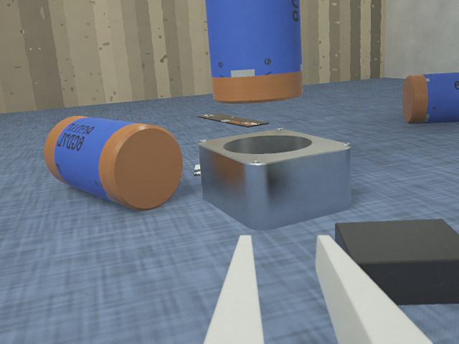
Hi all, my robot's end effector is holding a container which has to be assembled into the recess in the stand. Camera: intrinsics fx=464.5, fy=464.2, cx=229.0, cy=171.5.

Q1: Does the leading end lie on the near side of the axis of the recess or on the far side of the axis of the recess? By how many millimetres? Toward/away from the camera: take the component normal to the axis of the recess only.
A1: Hard to tell from this view: probably between 5 mm to the near side and 9 mm to the far side. A closer look or another angle would help.
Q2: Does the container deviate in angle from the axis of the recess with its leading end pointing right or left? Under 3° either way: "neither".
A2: neither
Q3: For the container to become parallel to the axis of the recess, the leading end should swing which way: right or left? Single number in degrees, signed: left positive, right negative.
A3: 1
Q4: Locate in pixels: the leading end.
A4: (258, 98)
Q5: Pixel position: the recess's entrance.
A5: (267, 143)
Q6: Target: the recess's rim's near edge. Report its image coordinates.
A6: (268, 153)
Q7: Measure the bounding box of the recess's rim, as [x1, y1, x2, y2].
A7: [222, 135, 312, 153]
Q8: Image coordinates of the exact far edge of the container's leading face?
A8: (258, 94)
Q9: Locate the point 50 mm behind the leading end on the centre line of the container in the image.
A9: (253, 16)
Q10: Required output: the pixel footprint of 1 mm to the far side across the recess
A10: 0.3
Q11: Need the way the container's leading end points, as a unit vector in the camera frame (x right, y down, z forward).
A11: [0.07, 0.97, 0.25]
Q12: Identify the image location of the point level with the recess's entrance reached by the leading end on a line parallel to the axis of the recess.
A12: (260, 144)
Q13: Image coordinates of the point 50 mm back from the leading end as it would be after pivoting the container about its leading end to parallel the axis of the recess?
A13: (253, 16)
